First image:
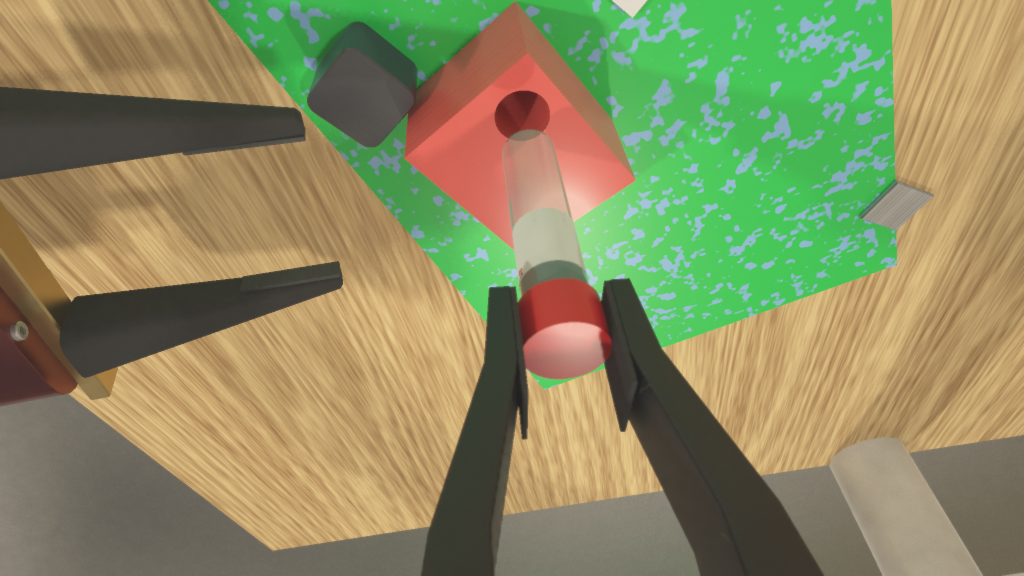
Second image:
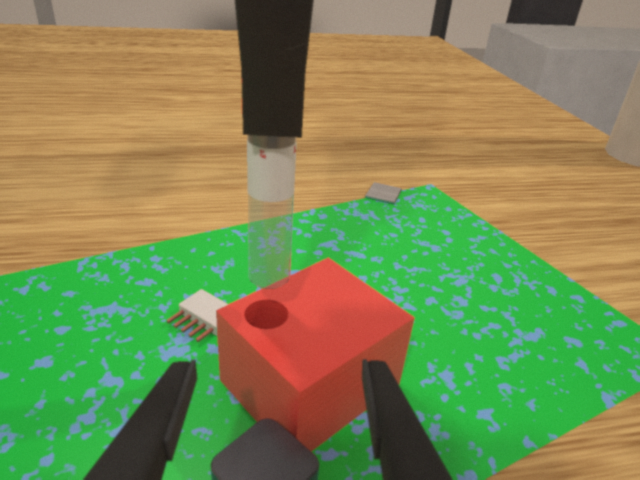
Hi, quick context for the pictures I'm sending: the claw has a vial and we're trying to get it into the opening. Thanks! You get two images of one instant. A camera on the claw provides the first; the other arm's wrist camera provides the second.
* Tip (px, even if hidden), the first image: (528, 151)
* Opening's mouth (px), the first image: (522, 116)
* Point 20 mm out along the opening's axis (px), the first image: (528, 151)
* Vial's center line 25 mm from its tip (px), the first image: (538, 203)
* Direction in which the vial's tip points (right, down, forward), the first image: [-0.09, -0.71, 0.69]
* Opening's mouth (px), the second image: (266, 313)
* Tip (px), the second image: (269, 277)
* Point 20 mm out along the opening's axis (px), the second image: (267, 274)
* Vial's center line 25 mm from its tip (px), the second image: (270, 221)
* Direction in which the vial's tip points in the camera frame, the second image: [-0.07, 0.84, 0.54]
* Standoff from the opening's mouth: 18.5 mm
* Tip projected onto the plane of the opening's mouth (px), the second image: (268, 313)
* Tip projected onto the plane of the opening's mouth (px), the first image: (522, 119)
